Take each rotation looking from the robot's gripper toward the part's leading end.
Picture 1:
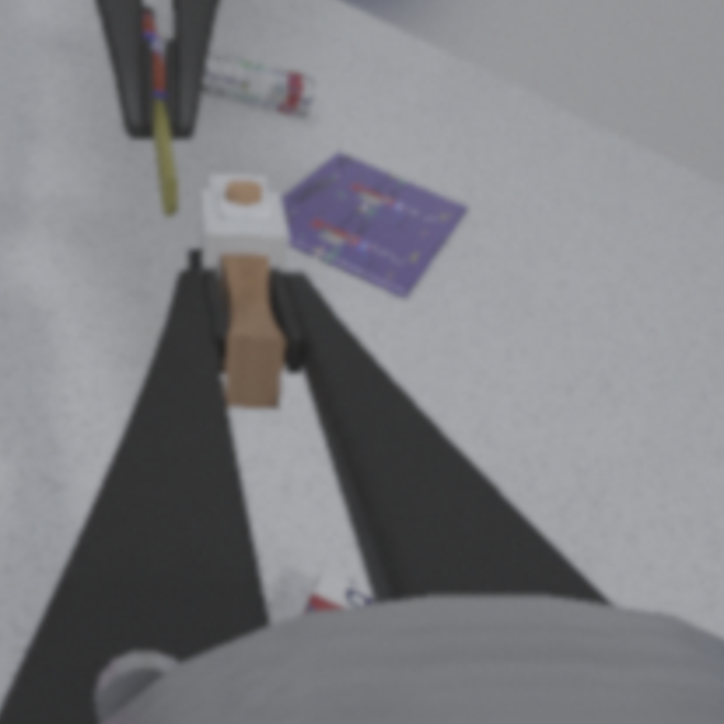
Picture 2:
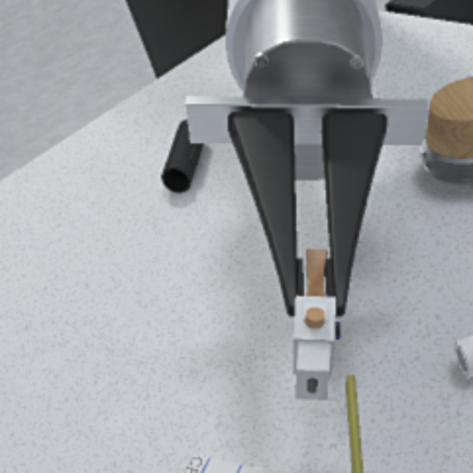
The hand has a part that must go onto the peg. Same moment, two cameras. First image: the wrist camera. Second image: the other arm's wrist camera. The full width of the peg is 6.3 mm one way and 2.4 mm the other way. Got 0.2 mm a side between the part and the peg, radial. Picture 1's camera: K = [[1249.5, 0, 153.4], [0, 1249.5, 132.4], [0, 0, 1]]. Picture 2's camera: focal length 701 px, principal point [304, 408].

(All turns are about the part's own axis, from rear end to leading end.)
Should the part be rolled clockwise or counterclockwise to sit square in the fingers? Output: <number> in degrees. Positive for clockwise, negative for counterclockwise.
0.0
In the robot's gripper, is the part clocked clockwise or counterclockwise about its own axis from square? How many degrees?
0.0 deg
